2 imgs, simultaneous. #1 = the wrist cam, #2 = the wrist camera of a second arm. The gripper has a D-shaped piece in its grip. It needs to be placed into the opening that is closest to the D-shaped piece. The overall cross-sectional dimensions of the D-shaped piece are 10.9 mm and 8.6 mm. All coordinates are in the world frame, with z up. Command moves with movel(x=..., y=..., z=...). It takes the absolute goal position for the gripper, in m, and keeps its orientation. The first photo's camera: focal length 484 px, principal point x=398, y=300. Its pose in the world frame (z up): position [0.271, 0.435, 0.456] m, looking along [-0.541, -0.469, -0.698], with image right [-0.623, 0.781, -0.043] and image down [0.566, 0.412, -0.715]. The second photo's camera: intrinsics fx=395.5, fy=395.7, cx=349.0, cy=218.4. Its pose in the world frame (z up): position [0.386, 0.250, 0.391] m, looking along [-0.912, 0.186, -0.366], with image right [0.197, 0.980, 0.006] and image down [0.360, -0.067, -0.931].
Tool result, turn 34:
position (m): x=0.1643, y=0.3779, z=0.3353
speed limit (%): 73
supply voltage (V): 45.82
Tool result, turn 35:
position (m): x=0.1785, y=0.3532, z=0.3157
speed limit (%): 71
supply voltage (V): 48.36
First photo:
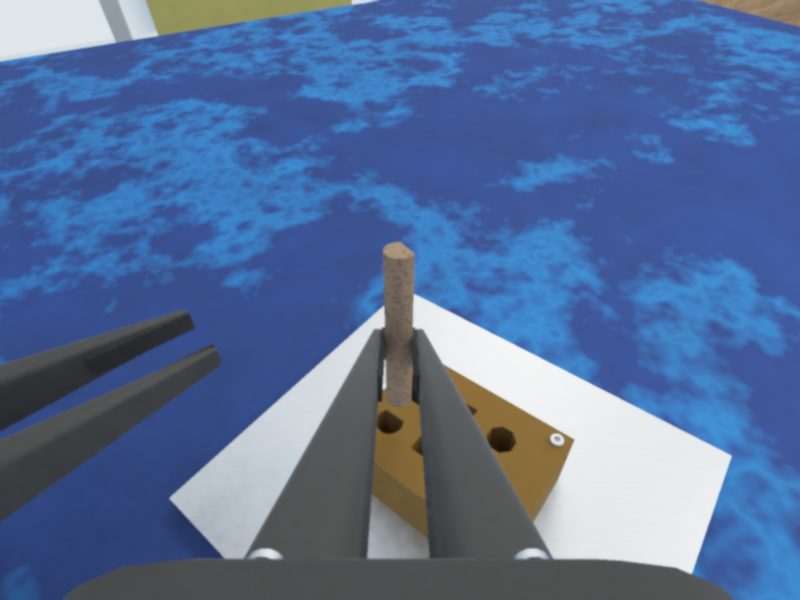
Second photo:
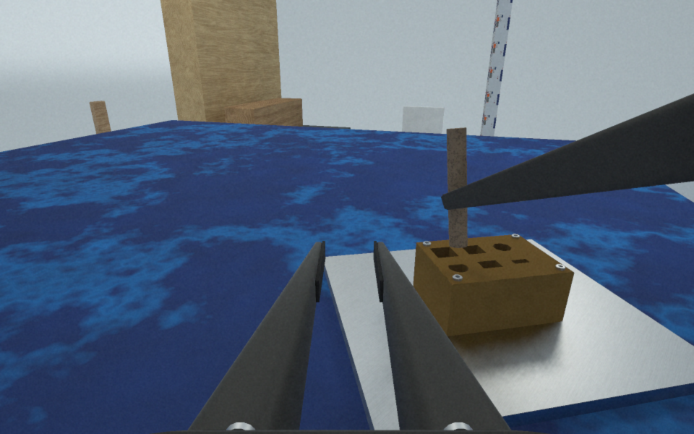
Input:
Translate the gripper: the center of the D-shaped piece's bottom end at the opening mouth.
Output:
movel(x=0.1843, y=0.3519, z=0.3038)

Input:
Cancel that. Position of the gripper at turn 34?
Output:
x=0.1643, y=0.3779, z=0.3353

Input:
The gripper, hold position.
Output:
movel(x=0.1785, y=0.3532, z=0.3157)
